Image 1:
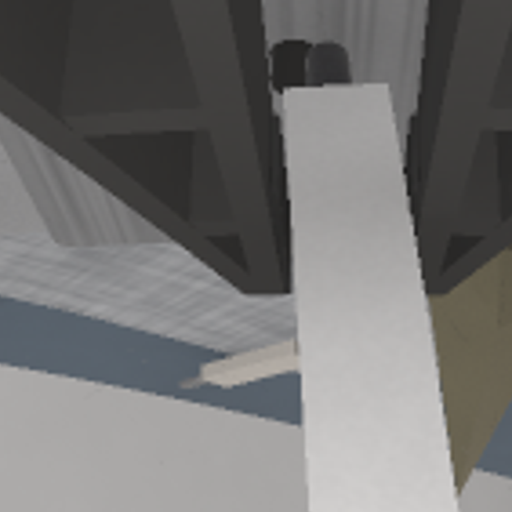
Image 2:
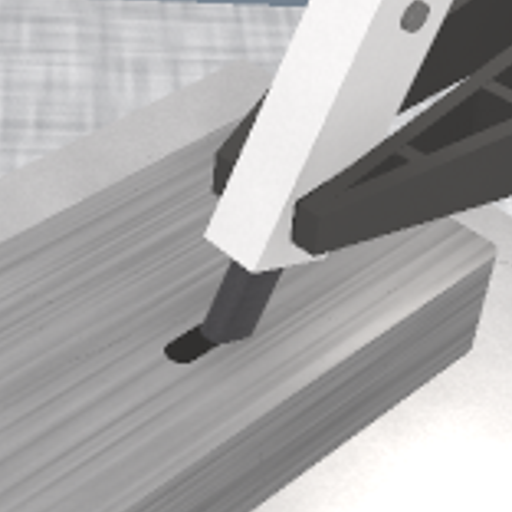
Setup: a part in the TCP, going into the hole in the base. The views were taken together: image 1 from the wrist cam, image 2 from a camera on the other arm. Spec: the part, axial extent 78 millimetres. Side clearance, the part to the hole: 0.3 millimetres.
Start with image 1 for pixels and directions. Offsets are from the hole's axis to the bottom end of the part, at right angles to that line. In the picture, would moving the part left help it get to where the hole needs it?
Yes
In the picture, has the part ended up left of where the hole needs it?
No
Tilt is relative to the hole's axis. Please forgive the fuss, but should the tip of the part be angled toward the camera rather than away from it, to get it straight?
Yes
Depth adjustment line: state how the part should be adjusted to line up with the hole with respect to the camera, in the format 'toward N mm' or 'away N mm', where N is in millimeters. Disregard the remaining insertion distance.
away 2.1 mm
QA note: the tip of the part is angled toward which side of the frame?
Left
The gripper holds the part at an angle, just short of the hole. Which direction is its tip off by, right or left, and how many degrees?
Left, 3.5 degrees
